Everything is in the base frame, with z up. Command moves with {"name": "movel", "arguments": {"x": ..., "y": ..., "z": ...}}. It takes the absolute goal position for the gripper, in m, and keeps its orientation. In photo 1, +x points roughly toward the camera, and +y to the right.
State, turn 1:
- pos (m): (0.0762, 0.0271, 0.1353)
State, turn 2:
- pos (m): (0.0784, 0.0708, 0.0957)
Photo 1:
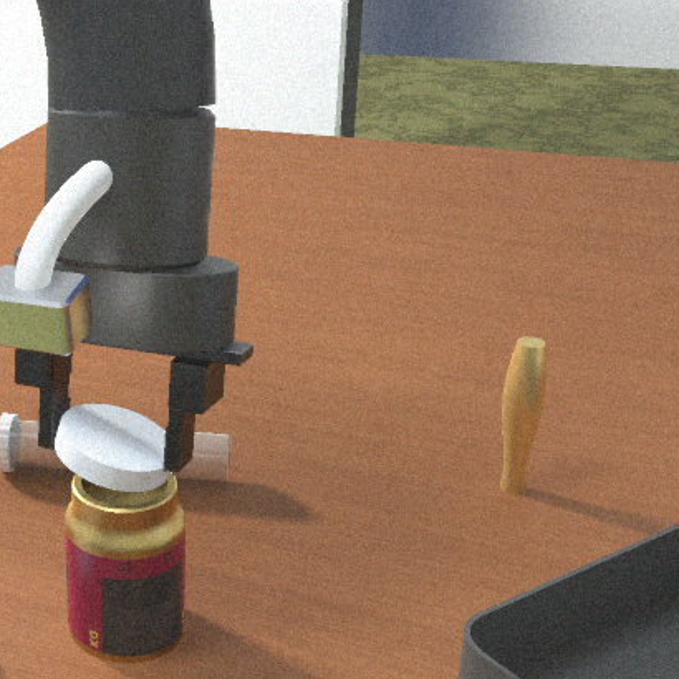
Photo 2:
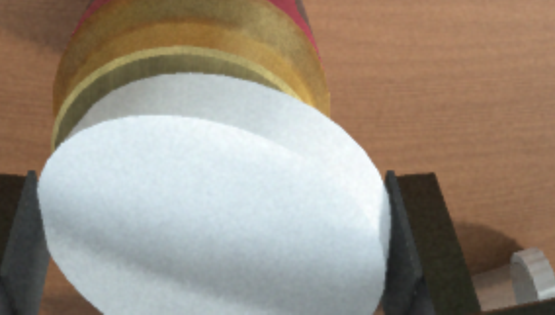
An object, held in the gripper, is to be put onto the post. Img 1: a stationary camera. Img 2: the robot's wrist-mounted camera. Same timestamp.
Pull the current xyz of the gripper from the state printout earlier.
(0.0784, 0.0708, 0.0957)
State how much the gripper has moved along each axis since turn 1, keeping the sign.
(0.0022, 0.0437, -0.0396)
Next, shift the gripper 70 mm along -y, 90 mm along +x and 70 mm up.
{"name": "movel", "arguments": {"x": 0.1684, "y": 0.0008, "z": 0.1657}}
